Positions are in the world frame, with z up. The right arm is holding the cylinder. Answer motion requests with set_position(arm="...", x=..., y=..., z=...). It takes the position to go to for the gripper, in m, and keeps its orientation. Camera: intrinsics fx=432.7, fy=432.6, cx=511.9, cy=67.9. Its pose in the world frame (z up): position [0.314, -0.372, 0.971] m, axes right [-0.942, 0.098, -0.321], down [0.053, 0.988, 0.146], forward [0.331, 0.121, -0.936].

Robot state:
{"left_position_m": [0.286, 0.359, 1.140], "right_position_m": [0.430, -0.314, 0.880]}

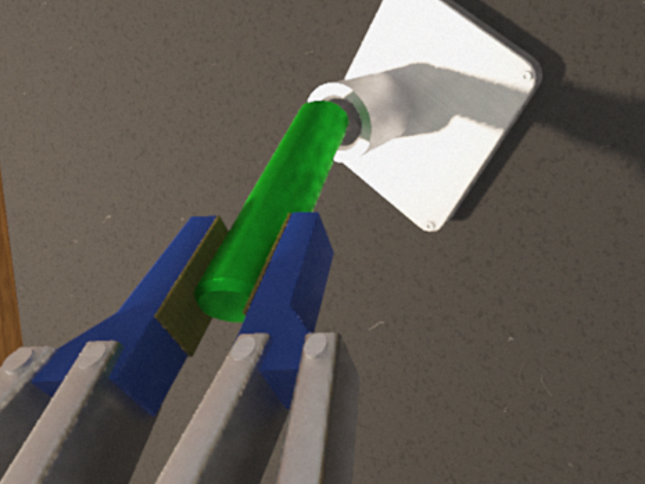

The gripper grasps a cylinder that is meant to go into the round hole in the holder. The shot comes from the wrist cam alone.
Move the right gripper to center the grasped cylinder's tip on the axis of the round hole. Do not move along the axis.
set_position(arm="right", x=0.430, y=-0.309, z=0.880)
